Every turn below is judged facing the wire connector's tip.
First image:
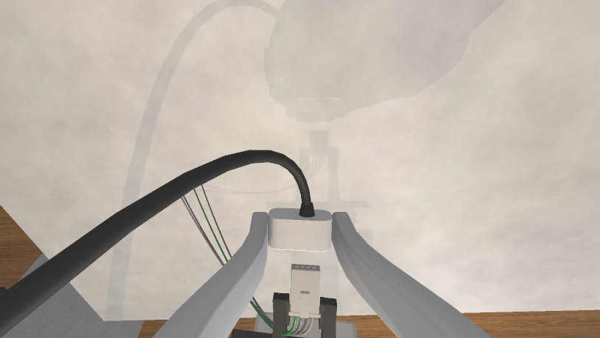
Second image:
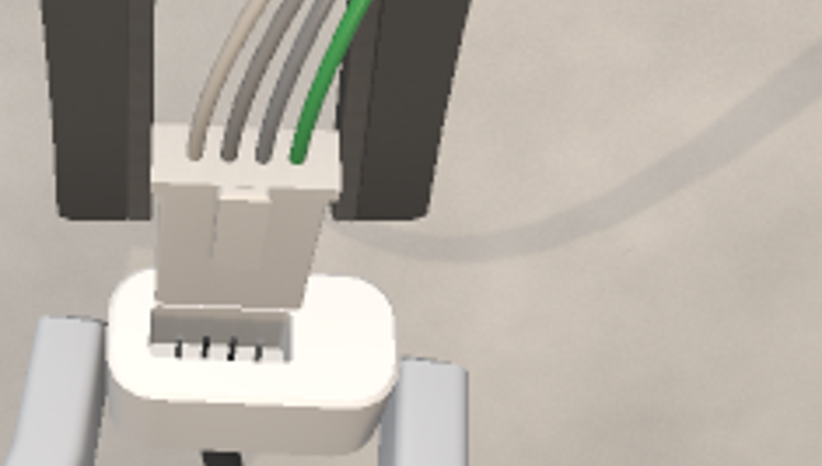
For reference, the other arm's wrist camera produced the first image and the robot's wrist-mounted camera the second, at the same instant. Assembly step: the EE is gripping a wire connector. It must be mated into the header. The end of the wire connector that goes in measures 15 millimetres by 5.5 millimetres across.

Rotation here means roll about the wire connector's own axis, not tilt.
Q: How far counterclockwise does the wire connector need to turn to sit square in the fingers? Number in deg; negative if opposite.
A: -3
